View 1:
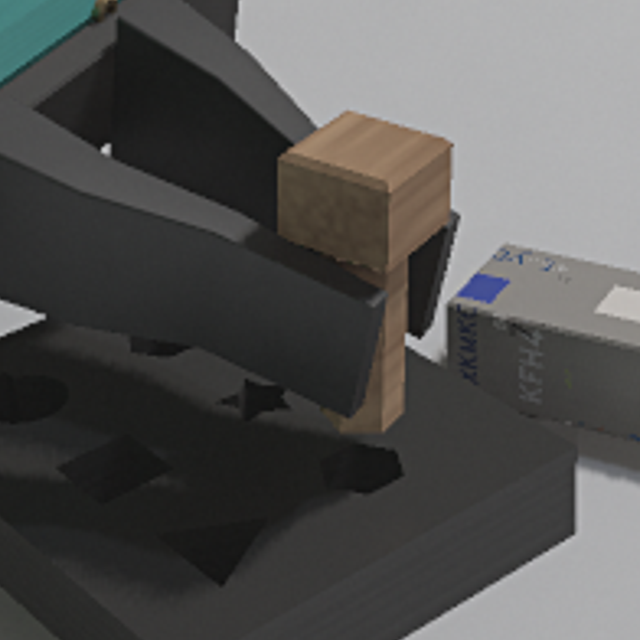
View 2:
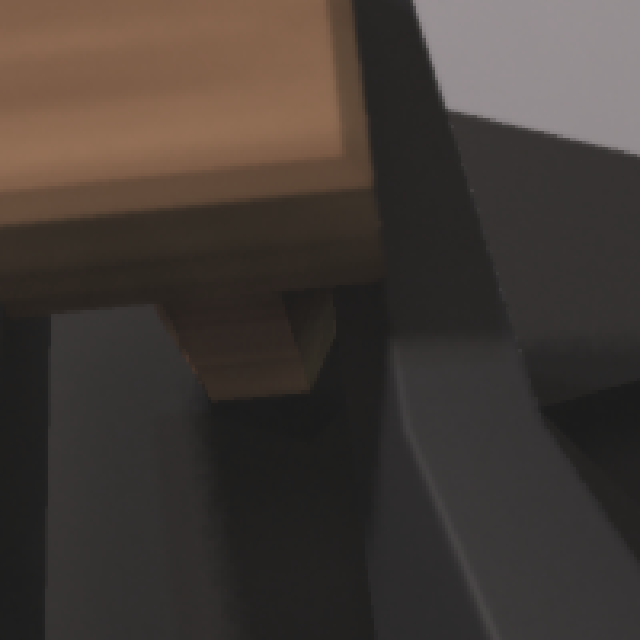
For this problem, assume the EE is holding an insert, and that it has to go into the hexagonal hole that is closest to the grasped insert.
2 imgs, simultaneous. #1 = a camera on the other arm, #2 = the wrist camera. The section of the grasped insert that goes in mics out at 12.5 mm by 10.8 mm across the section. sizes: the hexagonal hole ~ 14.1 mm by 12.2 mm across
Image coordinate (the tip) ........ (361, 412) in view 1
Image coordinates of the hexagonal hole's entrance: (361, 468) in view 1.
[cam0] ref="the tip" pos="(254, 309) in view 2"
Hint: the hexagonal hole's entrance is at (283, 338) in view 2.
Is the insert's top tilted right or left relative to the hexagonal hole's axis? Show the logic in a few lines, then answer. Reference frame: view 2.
Tip at (254, 309)
30 mm back along its center line: (190, 129)
If it were straight, that would be at (211, 168)
The difference has a component of 22.2 px left
At about 20.22 px/mm, that's 22.2 / 20.22 = 1.1 mm
Its top leans asin(1.1 / 30) = 2° that way, so its tip points right
Answer: Left
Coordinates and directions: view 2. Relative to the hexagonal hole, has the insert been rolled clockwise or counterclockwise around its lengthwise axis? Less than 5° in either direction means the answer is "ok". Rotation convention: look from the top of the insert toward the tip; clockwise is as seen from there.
Counterclockwise
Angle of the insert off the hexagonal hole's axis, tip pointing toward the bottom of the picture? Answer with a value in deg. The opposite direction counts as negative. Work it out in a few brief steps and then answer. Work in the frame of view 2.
Tip at (254, 309)
30 mm back along its center line: (190, 129)
If it were straight, that would be at (211, 168)
The difference has a component of 40.0 px toward the top of the picture
At about 19.94 px/mm, that's 40.0 / 19.94 = 2.0 mm
Its top leans asin(2.0 / 30) = 4° that way, so its tip points toward the bottom of the picture
Answer: 4
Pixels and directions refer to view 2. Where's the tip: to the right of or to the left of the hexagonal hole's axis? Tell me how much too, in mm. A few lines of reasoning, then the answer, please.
Tip at (254, 309), hexagonal hole at (283, 338)
Gap along the axis ≈ 9.7 mm
Pushed straight in, it lands at (264, 341)
Its miss has a component of 19.0 px left
Scale that way ≈ 14.3 px/mm
Offset = 19.0 / 14.3 = 1.3 mm
Answer: 1.3 mm left
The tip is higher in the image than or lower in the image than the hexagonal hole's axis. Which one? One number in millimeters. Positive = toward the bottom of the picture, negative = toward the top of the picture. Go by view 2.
0.2
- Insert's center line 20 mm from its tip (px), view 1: (363, 297)
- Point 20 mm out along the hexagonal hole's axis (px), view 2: (264, 265)
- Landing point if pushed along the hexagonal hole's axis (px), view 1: (365, 463)
